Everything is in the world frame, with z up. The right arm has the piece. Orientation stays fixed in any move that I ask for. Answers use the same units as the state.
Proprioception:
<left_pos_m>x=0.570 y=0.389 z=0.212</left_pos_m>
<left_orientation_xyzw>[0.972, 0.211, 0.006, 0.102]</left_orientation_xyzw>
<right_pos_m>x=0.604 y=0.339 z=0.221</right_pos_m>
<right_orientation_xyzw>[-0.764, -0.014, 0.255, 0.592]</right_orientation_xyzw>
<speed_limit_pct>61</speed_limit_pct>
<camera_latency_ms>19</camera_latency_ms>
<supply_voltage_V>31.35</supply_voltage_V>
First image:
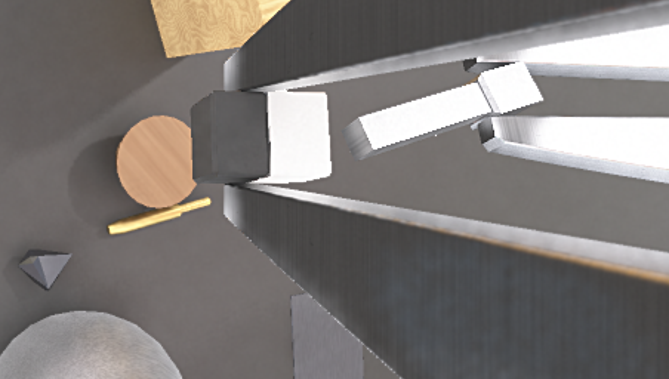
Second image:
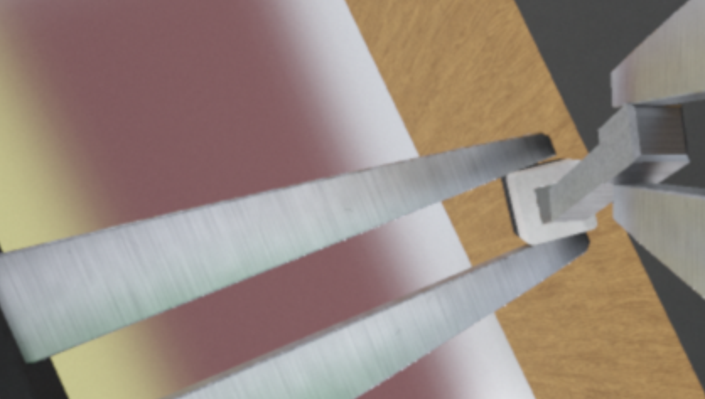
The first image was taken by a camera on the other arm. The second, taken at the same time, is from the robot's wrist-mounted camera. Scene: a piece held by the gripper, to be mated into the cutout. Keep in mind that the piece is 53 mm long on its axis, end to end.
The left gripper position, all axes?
x=0.570 y=0.389 z=0.212
